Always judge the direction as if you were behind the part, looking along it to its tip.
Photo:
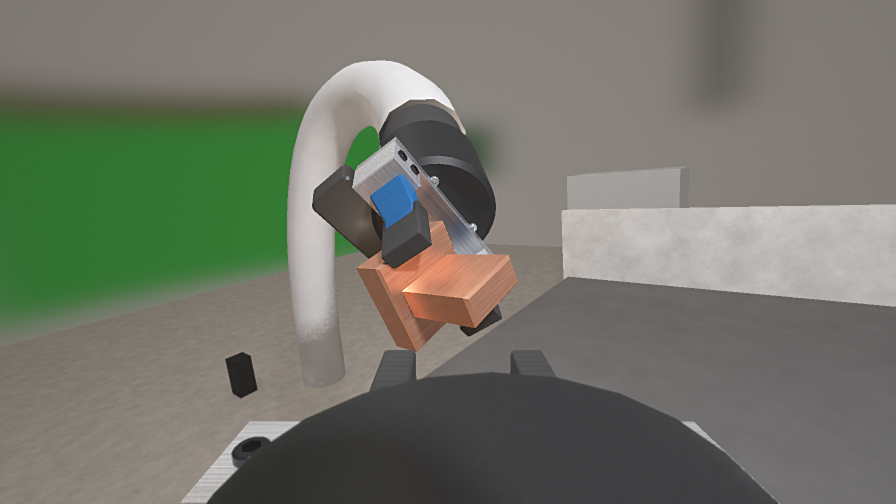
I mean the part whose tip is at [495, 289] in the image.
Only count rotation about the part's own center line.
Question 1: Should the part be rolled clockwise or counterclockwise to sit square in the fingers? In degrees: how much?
22° clockwise
